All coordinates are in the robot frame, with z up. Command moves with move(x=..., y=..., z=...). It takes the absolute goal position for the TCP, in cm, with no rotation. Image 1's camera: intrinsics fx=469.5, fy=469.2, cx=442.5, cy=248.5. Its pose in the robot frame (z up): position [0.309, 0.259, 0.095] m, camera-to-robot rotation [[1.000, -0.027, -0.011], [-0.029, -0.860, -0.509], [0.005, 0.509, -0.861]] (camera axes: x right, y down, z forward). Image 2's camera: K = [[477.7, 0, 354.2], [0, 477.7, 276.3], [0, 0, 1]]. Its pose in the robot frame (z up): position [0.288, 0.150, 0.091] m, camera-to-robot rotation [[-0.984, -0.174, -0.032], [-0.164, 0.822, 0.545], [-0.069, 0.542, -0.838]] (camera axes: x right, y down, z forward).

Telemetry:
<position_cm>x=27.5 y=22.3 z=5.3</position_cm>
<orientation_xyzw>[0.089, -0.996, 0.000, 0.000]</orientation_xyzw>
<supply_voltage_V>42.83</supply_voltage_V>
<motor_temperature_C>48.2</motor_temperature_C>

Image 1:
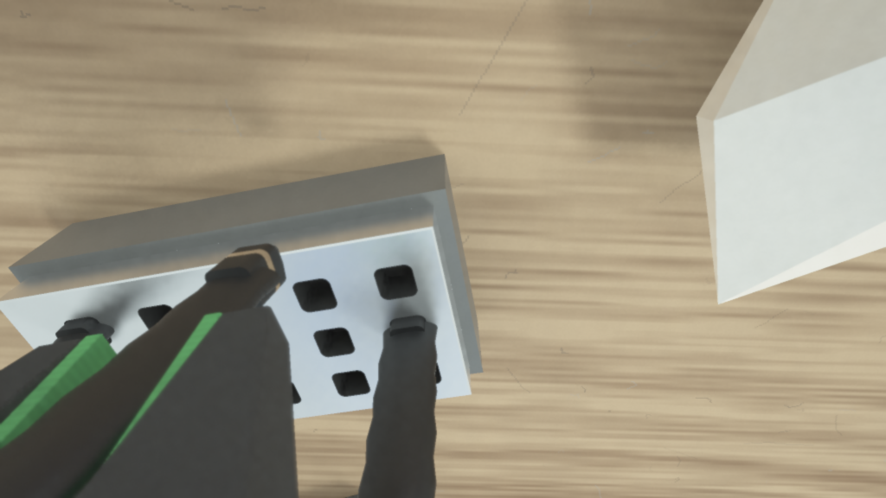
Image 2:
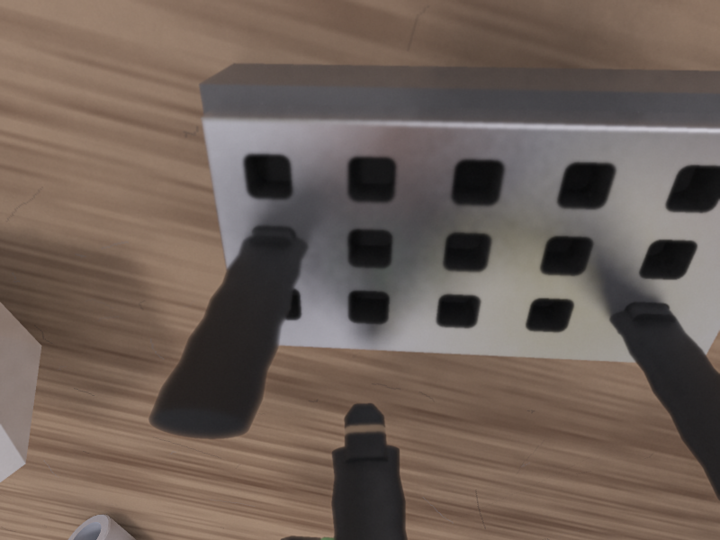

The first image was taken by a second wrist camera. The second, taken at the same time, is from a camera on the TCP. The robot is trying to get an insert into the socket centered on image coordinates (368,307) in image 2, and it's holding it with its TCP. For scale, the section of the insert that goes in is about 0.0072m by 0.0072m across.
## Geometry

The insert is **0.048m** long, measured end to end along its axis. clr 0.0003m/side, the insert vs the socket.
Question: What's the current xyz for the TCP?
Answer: x=27.5 y=22.3 z=5.3
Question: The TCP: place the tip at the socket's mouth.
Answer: move(x=27.7, y=20.7, z=4.2)
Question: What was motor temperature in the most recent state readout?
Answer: 48.2 C
